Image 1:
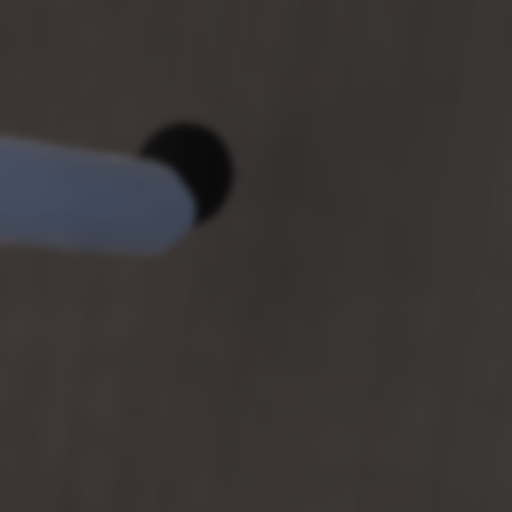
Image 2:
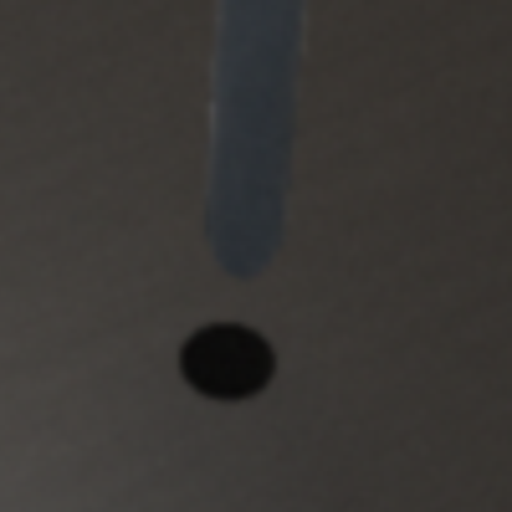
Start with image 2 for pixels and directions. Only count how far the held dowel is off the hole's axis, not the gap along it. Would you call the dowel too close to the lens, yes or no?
No

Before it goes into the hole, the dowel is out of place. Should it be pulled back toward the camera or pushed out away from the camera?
Pulled back

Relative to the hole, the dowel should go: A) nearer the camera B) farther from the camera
A

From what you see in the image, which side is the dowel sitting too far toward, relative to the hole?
The right
